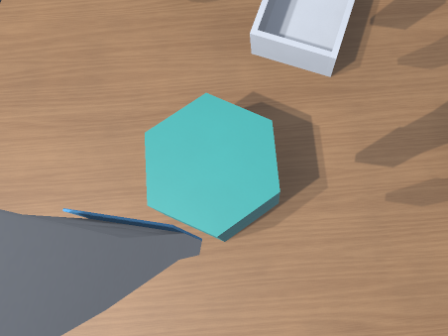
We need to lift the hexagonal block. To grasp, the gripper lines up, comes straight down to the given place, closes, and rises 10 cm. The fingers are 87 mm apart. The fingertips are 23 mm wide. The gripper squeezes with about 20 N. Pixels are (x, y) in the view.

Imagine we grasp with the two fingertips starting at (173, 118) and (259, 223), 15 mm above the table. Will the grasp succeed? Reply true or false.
true
